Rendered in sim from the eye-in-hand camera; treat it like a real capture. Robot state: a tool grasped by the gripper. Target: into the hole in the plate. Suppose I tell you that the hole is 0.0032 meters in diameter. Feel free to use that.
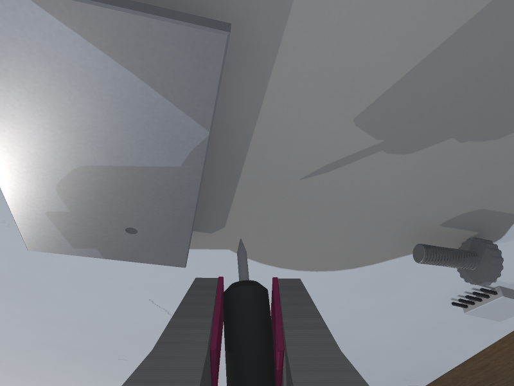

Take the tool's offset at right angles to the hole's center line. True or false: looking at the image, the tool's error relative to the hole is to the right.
True

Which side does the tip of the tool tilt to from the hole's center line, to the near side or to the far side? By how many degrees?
6.7° to the near side

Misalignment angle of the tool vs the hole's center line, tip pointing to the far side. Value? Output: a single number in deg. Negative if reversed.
-6.7
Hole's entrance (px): (131, 230)
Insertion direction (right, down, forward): [0.00, -0.77, 0.64]
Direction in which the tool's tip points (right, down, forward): [-0.10, -0.85, 0.52]
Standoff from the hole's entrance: 2 mm
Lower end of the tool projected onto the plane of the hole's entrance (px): (240, 234)
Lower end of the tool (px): (240, 239)
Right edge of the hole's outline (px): (137, 231)
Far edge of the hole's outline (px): (131, 234)
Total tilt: 9.8°
